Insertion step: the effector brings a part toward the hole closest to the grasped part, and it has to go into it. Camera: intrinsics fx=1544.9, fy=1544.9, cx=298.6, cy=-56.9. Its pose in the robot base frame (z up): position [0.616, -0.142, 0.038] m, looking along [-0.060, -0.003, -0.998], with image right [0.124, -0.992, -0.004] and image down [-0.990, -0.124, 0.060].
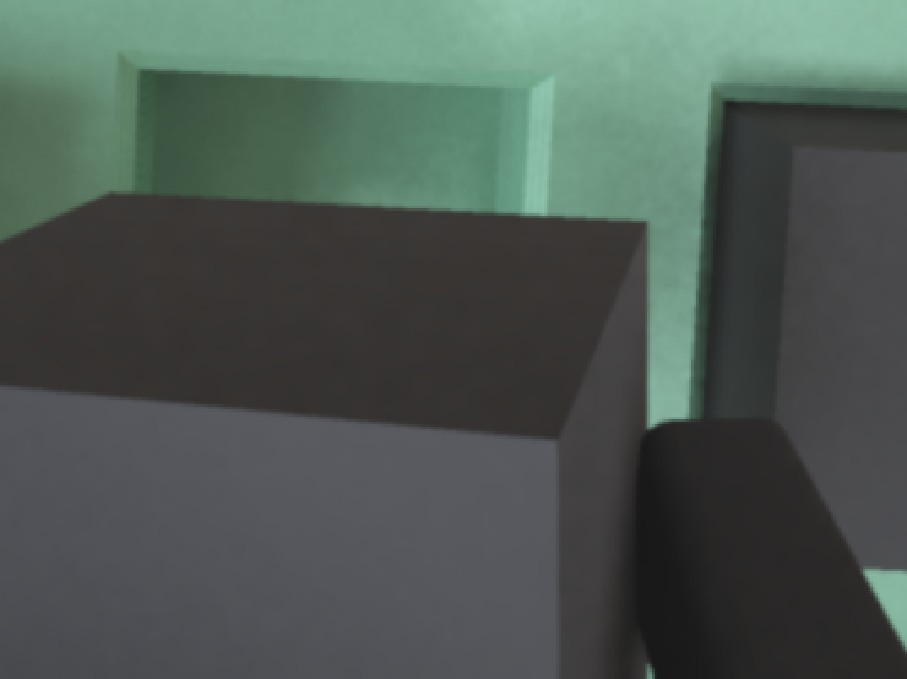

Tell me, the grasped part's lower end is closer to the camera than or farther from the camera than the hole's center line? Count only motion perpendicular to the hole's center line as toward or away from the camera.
Farther

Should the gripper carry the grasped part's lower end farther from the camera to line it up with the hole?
No

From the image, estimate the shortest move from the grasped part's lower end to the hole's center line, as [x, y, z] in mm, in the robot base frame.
[0.1, 2.5, 0.0]

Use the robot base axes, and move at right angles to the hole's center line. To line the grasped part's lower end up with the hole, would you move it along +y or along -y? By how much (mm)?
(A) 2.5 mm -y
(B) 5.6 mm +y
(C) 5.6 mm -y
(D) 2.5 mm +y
D

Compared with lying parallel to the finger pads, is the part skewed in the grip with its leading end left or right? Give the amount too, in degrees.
17 degrees right

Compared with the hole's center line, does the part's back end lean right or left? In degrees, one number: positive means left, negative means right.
17

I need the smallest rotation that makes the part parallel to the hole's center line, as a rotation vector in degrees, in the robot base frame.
[17, 1, 0]

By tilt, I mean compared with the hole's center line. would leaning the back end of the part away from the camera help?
yes

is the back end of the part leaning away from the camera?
no

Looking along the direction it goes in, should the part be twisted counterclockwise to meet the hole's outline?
No.

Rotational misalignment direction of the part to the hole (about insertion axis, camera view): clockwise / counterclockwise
counterclockwise

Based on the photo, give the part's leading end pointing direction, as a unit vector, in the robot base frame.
[0.02, -0.30, -0.96]

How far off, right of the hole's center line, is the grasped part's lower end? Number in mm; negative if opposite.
2.4

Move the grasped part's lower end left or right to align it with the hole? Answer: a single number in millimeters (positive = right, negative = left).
-2.4
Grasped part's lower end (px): (367, 478)
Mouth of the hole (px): (324, 277)
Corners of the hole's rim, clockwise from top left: (136, 71), (534, 92), (510, 481), (118, 460)
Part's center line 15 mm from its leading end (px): (305, 566)
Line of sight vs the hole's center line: 16 degrees
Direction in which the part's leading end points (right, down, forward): [0.30, -0.04, 0.95]
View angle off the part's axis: 26 degrees
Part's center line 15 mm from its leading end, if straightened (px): (376, 576)
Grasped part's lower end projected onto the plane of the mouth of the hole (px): (347, 281)
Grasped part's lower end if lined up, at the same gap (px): (333, 472)
